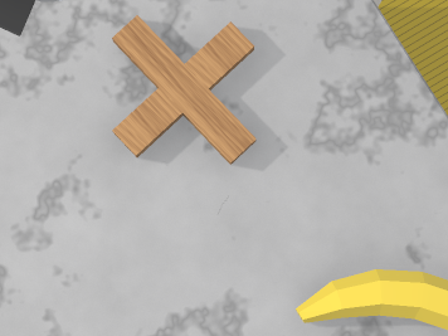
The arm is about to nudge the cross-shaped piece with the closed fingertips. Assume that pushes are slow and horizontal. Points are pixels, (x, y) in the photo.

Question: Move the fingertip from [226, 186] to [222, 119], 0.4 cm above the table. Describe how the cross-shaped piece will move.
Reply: It slides, and turns counterclockwise by about 20° (seen from above).
